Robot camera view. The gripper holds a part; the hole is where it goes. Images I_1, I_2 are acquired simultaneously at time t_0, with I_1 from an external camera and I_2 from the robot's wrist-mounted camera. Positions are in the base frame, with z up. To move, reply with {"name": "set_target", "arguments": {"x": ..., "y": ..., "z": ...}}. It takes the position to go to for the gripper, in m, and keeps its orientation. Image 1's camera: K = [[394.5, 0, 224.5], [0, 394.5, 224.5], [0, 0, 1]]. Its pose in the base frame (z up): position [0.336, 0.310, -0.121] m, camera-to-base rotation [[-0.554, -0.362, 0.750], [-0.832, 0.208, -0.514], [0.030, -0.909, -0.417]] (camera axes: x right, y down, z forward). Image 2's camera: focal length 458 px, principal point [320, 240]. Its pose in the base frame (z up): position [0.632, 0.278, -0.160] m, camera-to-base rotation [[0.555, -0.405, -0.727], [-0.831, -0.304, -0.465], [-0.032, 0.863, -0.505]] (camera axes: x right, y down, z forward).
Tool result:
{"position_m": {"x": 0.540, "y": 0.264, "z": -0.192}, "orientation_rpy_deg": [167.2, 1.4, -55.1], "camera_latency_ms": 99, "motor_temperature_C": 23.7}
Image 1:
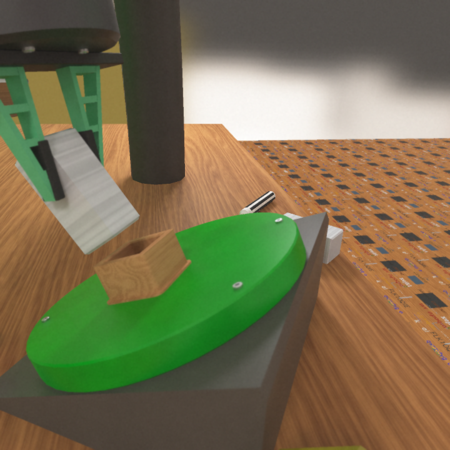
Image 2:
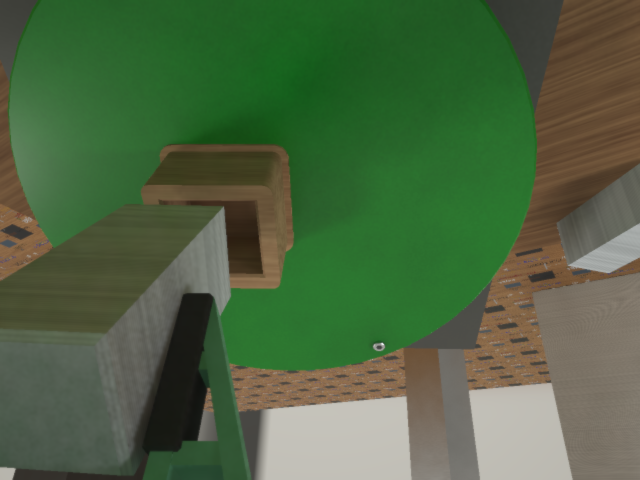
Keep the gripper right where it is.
{"name": "set_target", "arguments": {"x": 0.540, "y": 0.264, "z": -0.192}}
